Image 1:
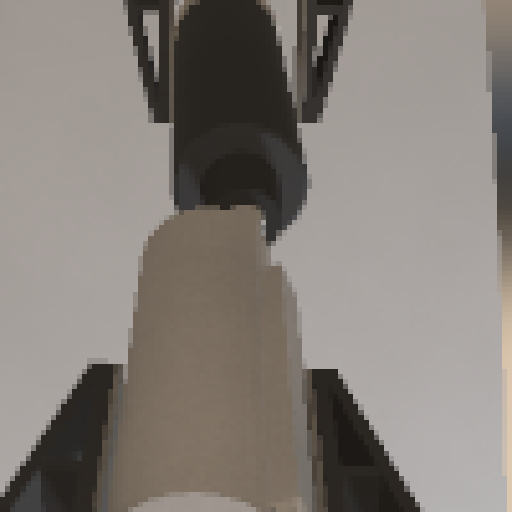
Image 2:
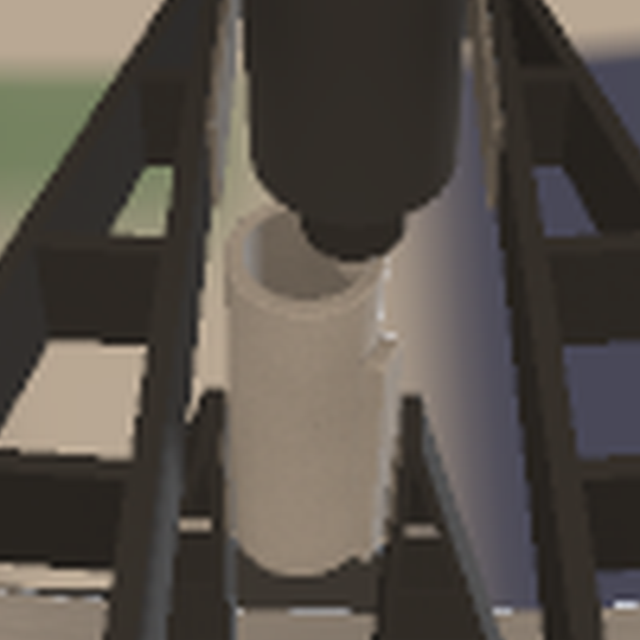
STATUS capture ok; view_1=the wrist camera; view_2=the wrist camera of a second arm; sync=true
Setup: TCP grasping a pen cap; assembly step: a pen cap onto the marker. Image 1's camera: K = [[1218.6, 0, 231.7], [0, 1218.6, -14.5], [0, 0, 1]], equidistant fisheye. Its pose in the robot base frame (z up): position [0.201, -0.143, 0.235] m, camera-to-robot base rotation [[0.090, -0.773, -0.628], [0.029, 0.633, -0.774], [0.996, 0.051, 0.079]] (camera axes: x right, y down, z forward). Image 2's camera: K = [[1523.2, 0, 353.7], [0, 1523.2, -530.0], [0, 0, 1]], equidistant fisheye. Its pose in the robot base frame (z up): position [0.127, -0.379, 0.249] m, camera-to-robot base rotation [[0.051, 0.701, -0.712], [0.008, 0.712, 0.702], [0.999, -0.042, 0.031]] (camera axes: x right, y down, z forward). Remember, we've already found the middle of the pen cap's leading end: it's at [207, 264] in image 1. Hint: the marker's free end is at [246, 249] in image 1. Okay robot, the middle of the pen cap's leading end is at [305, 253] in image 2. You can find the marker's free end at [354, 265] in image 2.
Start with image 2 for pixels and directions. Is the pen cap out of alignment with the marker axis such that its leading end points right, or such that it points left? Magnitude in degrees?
right, 2°
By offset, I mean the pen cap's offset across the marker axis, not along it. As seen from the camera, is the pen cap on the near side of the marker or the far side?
far
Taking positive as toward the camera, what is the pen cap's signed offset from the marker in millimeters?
-2 mm
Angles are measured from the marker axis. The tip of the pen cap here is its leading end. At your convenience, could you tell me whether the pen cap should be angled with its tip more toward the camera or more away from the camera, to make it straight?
Toward
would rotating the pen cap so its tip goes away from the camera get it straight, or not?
no
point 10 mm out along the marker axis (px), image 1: [250, 292]
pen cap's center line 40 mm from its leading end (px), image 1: [199, 468]
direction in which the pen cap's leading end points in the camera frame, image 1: [0.00, -0.26, 0.97]
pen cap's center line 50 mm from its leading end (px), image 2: [299, 508]
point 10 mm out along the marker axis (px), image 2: [354, 324]
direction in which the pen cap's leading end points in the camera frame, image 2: [0.03, -0.94, -0.35]
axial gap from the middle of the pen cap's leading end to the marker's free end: 1 mm
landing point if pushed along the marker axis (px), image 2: [305, 250]
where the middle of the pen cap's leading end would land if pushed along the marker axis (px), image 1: [206, 262]
